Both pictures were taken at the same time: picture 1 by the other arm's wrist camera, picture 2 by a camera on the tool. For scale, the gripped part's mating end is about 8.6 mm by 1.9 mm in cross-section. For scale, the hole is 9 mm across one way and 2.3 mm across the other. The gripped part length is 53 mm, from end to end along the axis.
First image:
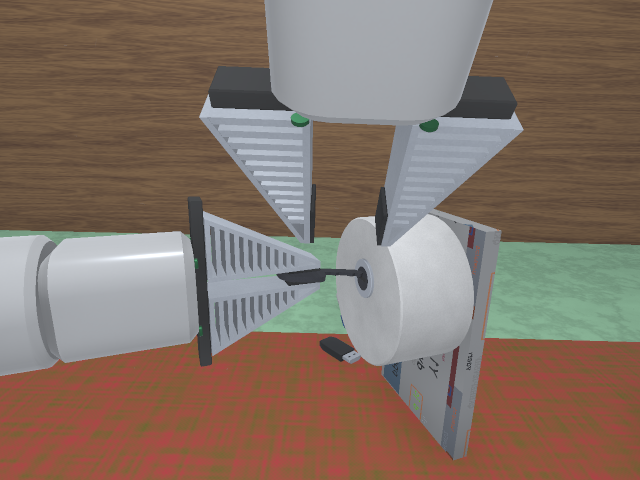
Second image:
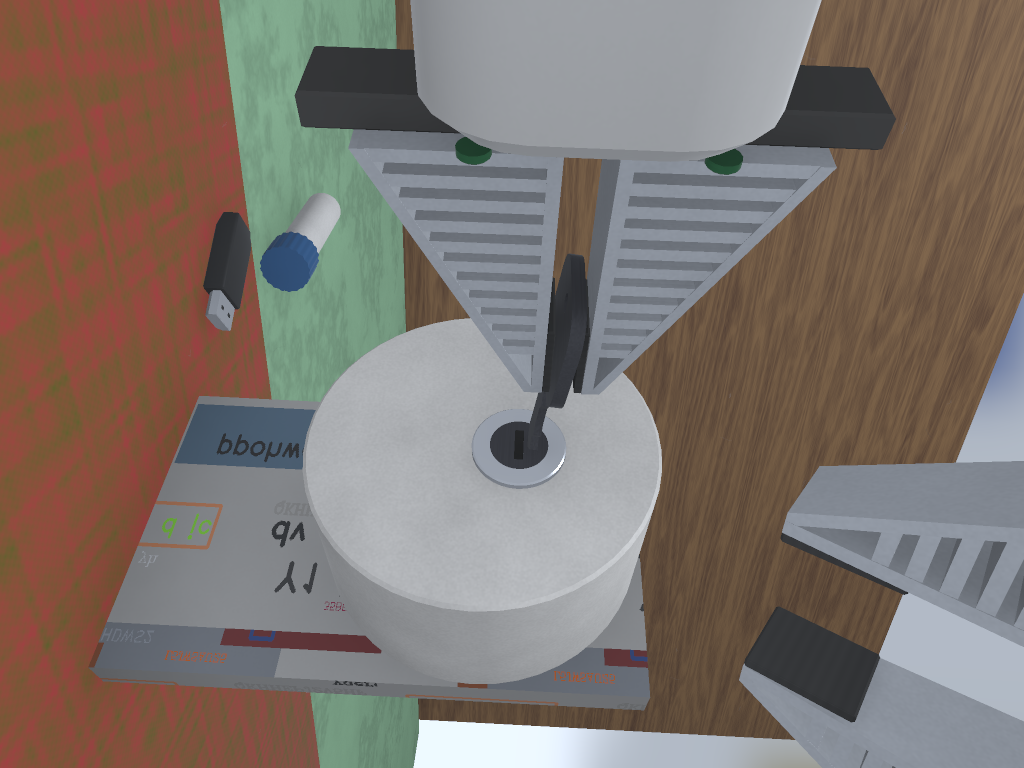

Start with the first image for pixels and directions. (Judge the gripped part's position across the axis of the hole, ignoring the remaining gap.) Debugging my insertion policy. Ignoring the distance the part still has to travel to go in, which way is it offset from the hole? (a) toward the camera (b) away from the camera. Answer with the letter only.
a
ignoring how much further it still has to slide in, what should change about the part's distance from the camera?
make it farther
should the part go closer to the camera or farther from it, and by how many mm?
farther from the camera, 0.8 mm
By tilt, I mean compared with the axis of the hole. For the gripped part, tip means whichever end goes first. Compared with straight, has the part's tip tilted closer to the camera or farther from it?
Farther from the camera.
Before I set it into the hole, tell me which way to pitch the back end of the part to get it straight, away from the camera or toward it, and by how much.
Away from the camera by 2°
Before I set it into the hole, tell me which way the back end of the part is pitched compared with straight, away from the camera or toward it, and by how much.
Toward the camera by 2°
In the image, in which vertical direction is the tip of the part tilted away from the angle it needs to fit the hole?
Down
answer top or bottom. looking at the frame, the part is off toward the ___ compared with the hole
top
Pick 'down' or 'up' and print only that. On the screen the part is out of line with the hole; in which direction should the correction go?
down
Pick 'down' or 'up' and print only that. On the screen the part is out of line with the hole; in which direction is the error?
up
